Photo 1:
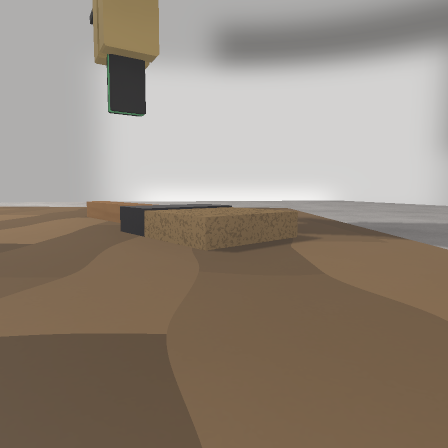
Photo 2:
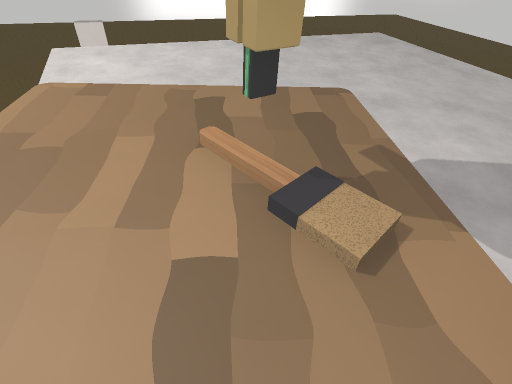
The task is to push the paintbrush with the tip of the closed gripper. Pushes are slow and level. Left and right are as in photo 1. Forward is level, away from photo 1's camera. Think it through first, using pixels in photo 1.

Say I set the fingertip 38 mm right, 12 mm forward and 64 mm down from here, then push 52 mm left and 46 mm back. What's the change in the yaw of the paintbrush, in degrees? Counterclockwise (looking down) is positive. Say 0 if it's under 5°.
Center of mass: [168, 217]
Path: [191, 215] to [84, 221]
Looking along the push, its line passes 21 mm right of the center of mass.
Pushing on the right turns it counterclockwise.
Answer: 42
